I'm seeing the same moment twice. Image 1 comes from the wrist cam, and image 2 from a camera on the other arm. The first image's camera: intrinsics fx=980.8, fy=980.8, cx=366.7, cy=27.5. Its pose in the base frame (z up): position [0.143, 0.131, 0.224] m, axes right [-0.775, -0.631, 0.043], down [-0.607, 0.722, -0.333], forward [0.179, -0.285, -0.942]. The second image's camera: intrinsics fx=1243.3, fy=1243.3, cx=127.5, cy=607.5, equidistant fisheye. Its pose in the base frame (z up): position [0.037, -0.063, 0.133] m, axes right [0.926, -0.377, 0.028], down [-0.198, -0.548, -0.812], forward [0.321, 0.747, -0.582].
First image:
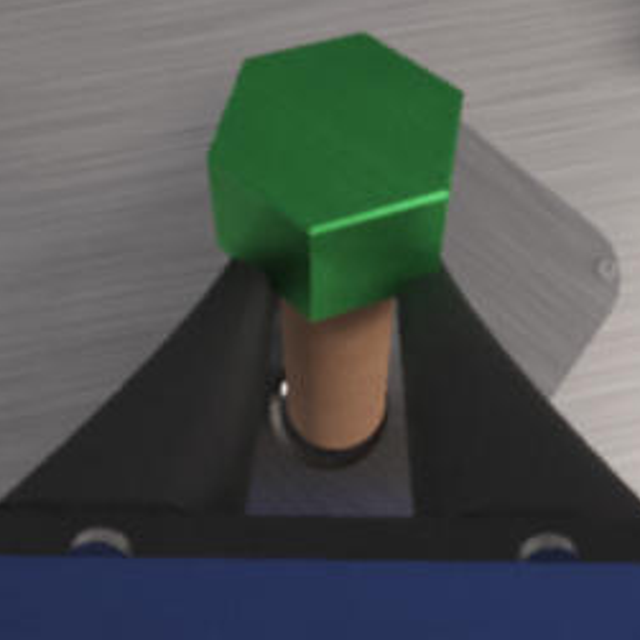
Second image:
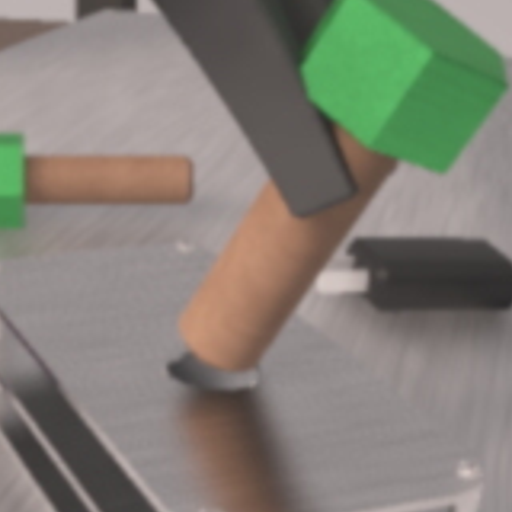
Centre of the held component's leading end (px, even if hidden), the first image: (335, 405)
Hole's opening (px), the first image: (330, 406)
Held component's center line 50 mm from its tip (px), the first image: (338, 243)
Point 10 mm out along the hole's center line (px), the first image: (330, 408)
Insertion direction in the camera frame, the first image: [-0.04, 0.33, 0.94]
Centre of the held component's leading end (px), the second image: (214, 347)
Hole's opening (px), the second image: (213, 365)
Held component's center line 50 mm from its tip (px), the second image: (349, 144)
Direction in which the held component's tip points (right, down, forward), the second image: [-0.43, 0.59, 0.68]
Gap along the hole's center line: 4.2 mm
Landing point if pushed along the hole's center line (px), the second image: (212, 367)
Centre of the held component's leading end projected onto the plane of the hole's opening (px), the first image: (335, 404)
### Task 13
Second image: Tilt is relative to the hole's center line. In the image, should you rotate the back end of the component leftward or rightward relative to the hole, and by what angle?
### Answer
Leftward, 25°
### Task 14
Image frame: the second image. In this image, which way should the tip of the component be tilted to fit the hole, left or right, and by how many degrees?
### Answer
Right, 25 degrees
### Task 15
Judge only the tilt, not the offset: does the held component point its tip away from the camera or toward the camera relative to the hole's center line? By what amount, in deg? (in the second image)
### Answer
Away, 11°
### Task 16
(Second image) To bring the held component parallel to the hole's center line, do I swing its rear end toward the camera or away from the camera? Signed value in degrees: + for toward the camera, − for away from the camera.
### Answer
-11
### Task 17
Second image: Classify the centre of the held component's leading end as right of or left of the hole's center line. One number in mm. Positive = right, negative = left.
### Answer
-0.1
